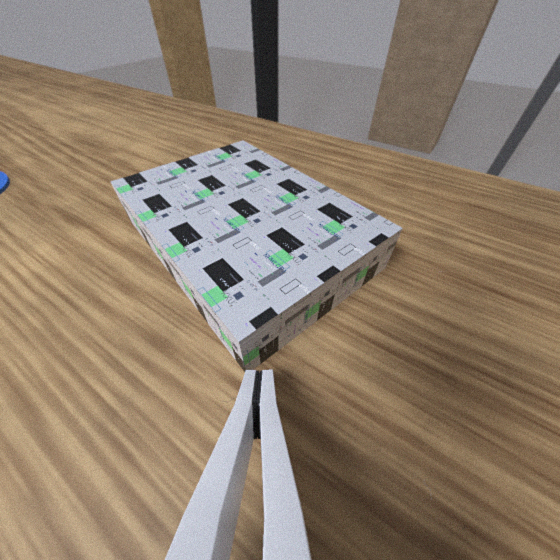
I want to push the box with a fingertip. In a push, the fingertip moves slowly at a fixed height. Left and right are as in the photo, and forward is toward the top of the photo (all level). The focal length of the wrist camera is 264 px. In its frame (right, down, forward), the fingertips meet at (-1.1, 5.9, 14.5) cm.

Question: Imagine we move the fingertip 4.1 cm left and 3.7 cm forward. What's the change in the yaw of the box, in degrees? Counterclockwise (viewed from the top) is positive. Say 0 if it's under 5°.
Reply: -14

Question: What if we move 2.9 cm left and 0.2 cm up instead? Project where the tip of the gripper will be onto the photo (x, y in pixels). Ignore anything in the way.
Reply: (205, 385)
